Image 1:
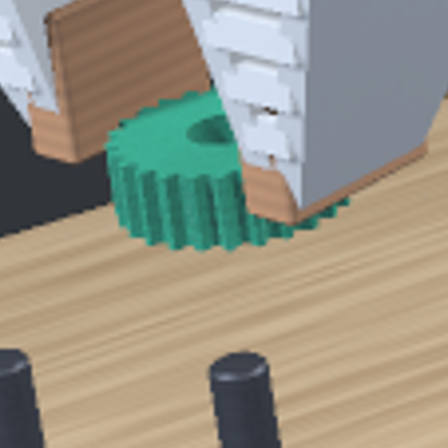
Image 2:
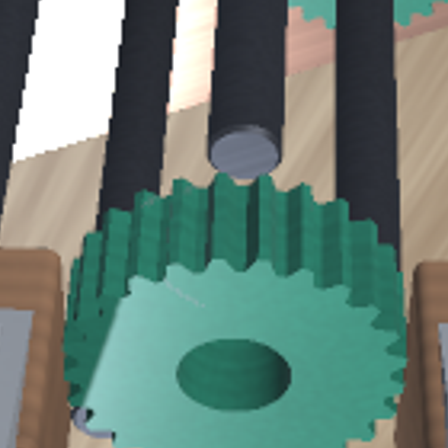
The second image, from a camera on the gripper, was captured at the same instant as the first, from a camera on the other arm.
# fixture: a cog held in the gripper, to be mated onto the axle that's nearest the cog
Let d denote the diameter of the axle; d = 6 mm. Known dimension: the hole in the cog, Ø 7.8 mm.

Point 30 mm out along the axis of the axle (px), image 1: (192,83)
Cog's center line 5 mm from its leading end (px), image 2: (234,345)
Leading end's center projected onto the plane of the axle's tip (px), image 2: (245,127)
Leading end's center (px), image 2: (236,289)
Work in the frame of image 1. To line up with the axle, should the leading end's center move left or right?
Left
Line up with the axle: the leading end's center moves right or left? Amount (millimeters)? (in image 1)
Left, 2.4 mm
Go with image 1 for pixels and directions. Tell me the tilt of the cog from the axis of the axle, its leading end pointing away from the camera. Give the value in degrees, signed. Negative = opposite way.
1
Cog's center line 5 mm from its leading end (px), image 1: (229,153)
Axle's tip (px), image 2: (244,156)
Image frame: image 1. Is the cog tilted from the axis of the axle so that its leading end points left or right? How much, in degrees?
Left, 1 degree
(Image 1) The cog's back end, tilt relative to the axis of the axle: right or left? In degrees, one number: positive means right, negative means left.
1
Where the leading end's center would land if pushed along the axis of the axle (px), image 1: (259,350)
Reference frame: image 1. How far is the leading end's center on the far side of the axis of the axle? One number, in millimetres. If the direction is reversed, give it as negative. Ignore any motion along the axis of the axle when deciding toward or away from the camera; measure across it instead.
2.1
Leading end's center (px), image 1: (236,200)
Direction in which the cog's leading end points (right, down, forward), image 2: [0.02, -0.65, 0.76]
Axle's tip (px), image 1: (237,363)
